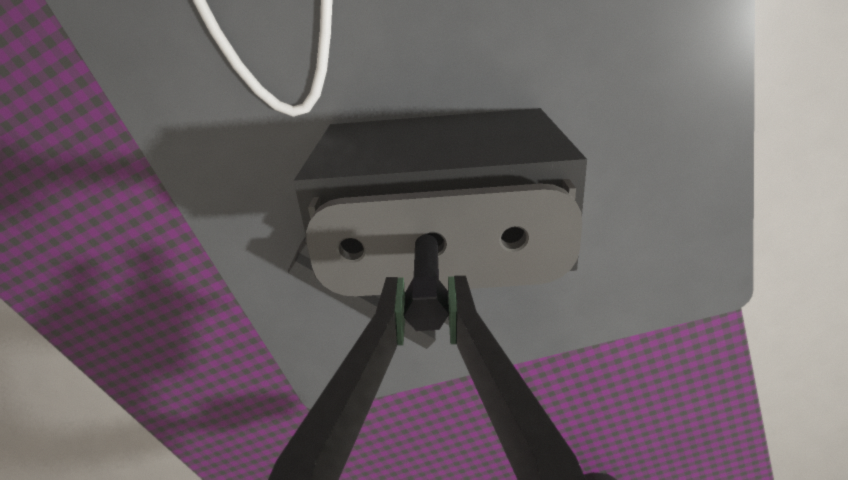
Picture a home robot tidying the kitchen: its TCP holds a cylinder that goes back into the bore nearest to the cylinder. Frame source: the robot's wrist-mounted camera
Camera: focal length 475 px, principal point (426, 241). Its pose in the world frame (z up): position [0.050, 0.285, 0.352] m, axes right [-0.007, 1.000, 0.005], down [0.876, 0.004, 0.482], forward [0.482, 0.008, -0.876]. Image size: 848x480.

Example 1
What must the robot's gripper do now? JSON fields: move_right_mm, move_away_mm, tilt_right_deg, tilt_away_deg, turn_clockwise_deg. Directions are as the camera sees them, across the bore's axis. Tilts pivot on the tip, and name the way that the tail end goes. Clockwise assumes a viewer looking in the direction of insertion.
{"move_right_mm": 2.7, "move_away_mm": 0.9, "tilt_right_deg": 0, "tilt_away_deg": 0, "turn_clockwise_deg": 0}

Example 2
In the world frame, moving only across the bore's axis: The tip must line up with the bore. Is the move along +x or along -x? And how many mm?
+x, 0.8 mm

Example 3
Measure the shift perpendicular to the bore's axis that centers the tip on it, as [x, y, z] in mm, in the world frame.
[0.8, 2.7, 0.0]

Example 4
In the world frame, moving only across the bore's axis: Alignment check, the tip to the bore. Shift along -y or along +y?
+y
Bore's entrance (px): (432, 244)
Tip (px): (426, 244)
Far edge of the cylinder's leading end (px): (426, 254)
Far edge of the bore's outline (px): (432, 255)
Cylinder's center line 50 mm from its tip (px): (426, 310)
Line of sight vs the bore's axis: 29°
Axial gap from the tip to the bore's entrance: 1.5 mm
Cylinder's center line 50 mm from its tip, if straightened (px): (426, 310)
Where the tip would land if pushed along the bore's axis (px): (426, 243)
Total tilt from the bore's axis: 0°
